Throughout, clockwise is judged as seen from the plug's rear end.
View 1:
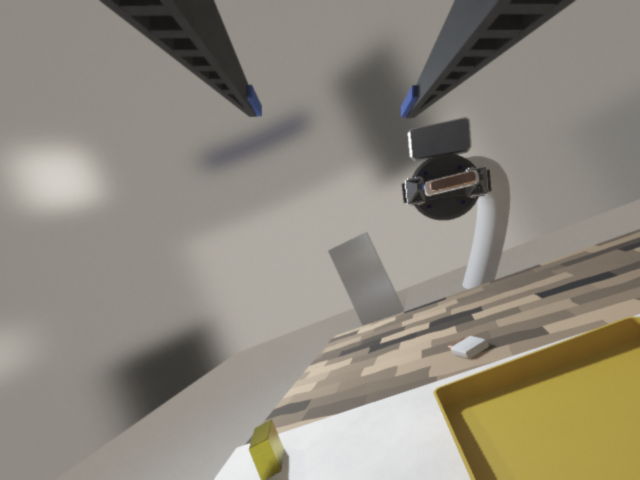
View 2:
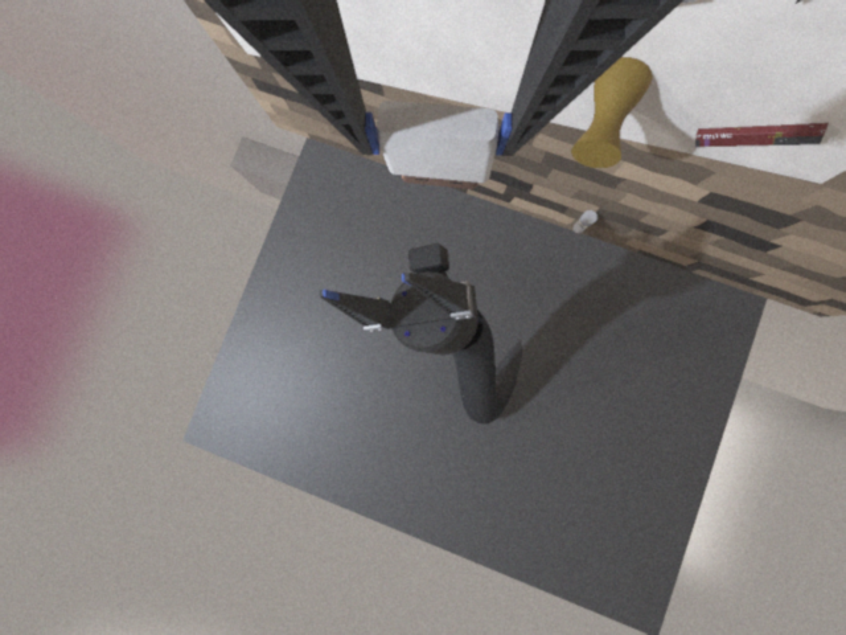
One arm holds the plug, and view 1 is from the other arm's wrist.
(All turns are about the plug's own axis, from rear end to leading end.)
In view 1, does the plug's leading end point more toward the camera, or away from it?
toward
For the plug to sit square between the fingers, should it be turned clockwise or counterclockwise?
counterclockwise
